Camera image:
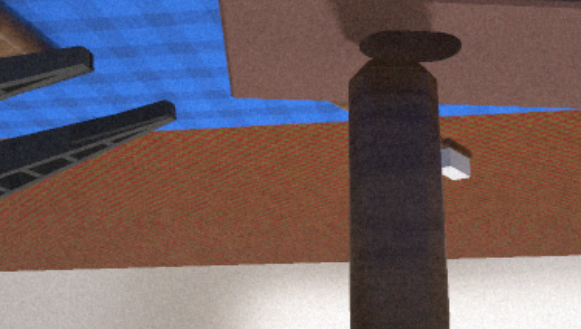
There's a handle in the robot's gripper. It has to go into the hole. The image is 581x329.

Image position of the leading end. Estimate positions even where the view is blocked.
[392, 64]
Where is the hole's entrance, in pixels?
[410, 46]
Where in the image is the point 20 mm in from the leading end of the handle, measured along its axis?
[395, 164]
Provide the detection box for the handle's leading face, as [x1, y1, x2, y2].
[366, 57, 418, 70]
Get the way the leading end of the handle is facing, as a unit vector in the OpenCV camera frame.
[0.00, -0.93, 0.38]
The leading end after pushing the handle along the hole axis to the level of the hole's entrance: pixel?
[391, 44]
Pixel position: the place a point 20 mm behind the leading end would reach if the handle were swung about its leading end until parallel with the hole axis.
[395, 164]
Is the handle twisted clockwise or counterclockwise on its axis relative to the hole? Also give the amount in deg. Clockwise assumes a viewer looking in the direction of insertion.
4° counterclockwise
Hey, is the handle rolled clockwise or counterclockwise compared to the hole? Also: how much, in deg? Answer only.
4° counterclockwise
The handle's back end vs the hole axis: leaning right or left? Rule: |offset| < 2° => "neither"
neither
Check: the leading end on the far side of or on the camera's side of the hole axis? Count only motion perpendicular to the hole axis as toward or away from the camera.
camera's side
